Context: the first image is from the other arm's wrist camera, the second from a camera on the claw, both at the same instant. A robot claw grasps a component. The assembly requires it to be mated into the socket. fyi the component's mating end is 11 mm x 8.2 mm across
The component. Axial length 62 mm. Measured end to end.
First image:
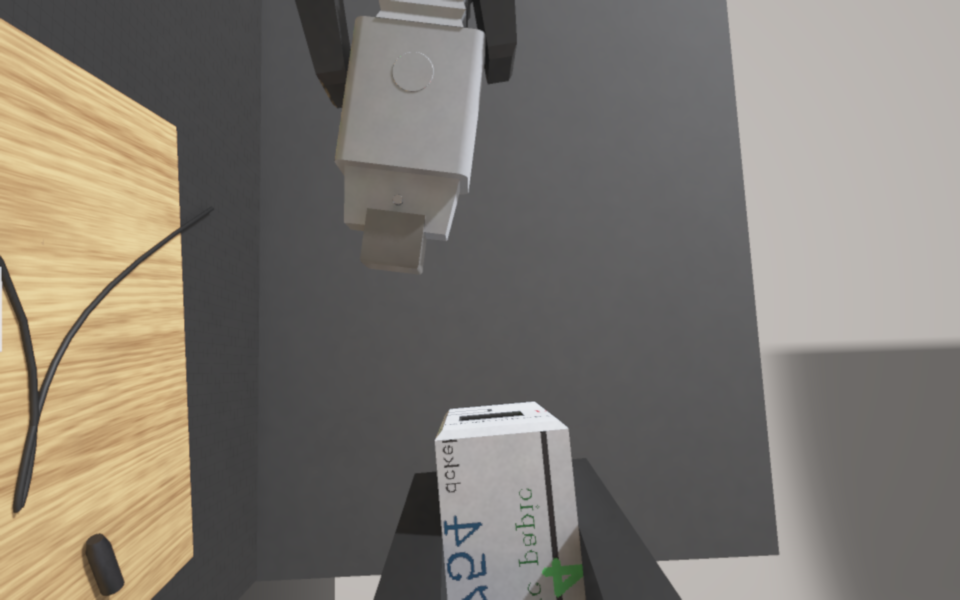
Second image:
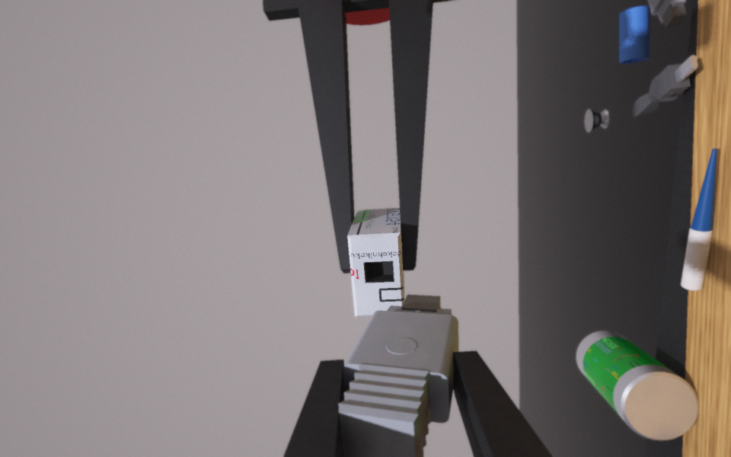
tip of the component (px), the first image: [391, 268]
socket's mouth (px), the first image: [490, 415]
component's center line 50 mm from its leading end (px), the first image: [425, 23]
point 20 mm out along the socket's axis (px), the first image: [481, 309]
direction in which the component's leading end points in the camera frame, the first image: [-0.12, 0.99, -0.09]
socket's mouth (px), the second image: [379, 272]
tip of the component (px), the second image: [424, 305]
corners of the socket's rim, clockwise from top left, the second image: [364, 263], [392, 261], [393, 281], [366, 282]
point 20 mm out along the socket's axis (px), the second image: [376, 292]
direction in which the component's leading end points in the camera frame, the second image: [0.29, -0.29, 0.91]
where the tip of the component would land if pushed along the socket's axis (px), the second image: [420, 272]
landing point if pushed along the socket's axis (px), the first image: [403, 422]
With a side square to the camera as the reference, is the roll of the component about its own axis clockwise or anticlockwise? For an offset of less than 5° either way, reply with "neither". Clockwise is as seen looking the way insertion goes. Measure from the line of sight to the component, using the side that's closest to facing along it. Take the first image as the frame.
clockwise
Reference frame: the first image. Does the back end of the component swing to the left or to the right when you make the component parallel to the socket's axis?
left
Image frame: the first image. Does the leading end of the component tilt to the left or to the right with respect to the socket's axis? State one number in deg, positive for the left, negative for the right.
12
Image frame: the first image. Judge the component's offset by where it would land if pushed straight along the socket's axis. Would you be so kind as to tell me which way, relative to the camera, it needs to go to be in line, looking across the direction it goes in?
Toward the camera
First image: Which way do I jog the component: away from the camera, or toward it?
toward
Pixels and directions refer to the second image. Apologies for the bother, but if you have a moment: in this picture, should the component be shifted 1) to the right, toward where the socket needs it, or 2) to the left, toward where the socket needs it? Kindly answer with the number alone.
2
